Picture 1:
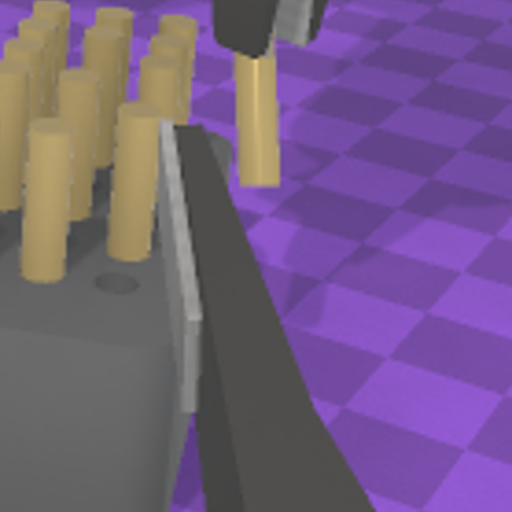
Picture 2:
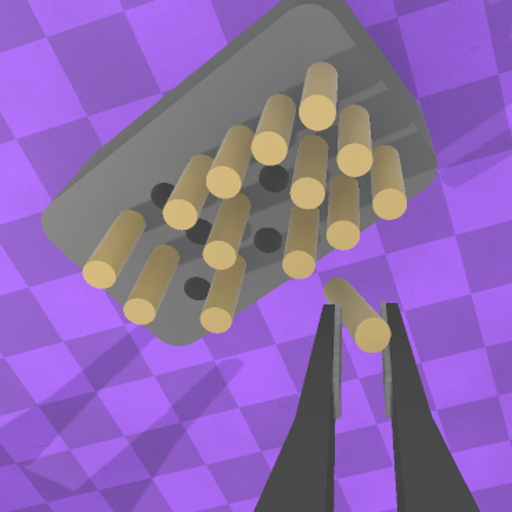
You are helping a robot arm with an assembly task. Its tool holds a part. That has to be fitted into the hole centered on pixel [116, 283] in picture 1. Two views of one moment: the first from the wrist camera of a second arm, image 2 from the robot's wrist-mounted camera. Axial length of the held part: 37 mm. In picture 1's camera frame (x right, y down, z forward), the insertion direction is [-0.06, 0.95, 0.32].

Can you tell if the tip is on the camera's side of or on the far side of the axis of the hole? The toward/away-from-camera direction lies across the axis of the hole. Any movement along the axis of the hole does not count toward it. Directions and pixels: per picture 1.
Far side
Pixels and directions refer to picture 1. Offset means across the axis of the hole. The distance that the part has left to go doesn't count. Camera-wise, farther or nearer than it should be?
Farther
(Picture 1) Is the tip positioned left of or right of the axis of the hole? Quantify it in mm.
Right, 19.4 mm
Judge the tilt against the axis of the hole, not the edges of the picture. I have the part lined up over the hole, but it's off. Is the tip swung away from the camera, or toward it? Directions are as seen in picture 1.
Toward the camera.
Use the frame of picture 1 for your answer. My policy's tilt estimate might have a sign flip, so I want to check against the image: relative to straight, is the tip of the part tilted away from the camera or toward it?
The tip is tilted toward the camera.
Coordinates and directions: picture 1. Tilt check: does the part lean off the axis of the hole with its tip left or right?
Right
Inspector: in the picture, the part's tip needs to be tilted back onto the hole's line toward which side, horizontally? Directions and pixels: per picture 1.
Left
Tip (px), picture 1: (259, 185)
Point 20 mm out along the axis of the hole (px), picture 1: (127, 151)
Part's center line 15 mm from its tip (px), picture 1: (255, 87)
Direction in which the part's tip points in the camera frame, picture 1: [0.03, 1.00, -0.06]
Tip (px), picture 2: (337, 291)
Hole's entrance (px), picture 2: (197, 288)
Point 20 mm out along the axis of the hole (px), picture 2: (179, 339)
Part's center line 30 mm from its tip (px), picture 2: (364, 324)
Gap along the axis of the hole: 5.9 mm
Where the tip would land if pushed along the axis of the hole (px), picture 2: (337, 277)
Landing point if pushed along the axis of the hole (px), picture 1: (255, 220)
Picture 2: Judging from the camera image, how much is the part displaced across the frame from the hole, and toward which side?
31.2 mm toward the right
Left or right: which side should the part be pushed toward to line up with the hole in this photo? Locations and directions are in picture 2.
left
